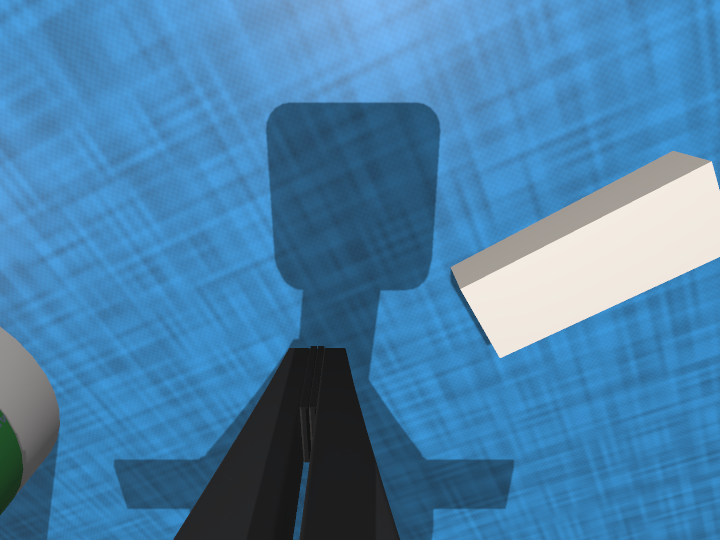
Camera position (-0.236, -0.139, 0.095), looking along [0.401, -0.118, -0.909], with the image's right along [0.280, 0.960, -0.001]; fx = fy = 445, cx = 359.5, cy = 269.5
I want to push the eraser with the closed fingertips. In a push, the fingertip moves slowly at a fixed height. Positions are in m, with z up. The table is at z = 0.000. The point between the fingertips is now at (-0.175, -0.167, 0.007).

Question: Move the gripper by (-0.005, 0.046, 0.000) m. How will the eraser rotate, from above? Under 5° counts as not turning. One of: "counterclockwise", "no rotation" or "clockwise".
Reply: no rotation

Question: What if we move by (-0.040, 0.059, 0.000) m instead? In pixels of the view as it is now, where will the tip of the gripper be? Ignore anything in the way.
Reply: (547, 134)
